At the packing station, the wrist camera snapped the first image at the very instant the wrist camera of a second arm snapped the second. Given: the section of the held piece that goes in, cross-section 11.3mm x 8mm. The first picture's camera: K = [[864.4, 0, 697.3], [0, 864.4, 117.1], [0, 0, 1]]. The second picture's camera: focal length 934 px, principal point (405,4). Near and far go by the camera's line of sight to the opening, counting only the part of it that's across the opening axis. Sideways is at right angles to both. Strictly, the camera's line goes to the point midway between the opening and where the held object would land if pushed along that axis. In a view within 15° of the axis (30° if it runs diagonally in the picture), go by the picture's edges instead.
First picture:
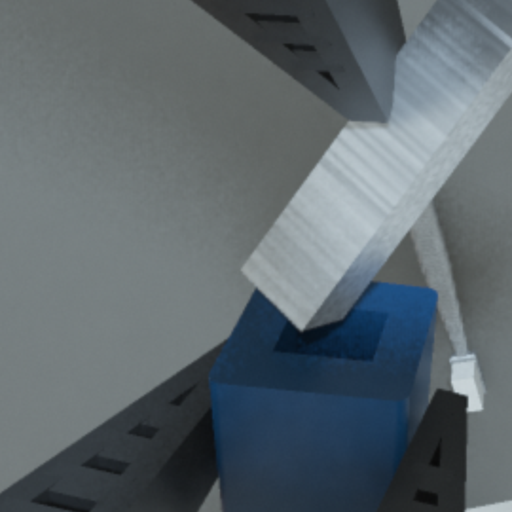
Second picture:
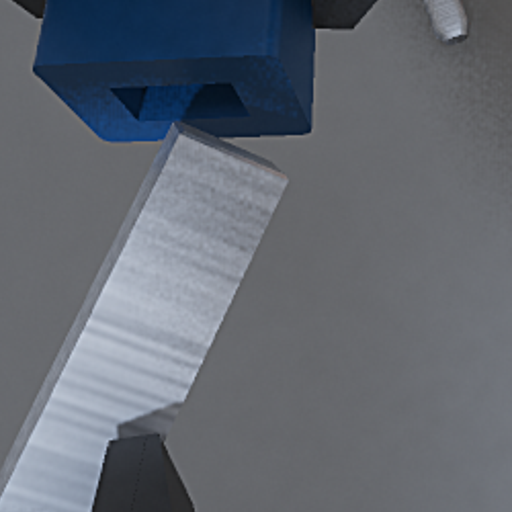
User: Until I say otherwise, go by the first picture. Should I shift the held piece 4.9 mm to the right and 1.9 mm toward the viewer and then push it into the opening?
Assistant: No. Swing the held piece's back end 31.6° to the left and 9.9° toward the viewer, pivoting on its tip. Turn it 29.7° anticlockwise, as seen from its back end. Then make that move, and push it straight in.

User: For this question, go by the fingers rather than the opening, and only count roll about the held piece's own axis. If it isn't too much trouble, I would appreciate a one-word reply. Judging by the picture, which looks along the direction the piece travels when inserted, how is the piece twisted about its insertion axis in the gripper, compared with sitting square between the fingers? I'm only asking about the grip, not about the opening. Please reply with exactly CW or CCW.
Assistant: CW

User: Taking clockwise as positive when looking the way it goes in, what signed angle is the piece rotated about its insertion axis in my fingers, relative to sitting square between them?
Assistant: 21.8°

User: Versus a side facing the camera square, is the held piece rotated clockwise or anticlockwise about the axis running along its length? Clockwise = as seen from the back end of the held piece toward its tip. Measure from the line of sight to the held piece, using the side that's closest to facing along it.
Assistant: clockwise
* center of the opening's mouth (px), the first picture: (333,331)
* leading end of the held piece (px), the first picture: (291,297)
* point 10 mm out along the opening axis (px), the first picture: (333,273)
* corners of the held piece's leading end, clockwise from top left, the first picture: (238,272), (282,264), (340,321), (300,333)
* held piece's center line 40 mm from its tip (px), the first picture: (475,46)
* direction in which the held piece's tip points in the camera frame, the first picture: [-0.61, 0.79, 0.09]
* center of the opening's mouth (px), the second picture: (182,103)
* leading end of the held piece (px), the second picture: (230,147)
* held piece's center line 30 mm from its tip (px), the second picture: (89,438)
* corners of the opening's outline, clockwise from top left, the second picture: (108,88), (230,82), (251,116), (138,121)
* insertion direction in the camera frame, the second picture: [-0.01, -0.87, 0.49]
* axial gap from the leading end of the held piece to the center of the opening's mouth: 4.8 mm
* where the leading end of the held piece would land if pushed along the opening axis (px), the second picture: (234,102)
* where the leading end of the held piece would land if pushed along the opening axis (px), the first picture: (291,324)

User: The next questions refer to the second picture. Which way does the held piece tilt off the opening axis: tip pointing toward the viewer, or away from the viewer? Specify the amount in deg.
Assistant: toward, 26.4°

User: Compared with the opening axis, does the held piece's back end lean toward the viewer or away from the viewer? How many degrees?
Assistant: away, 26.4°
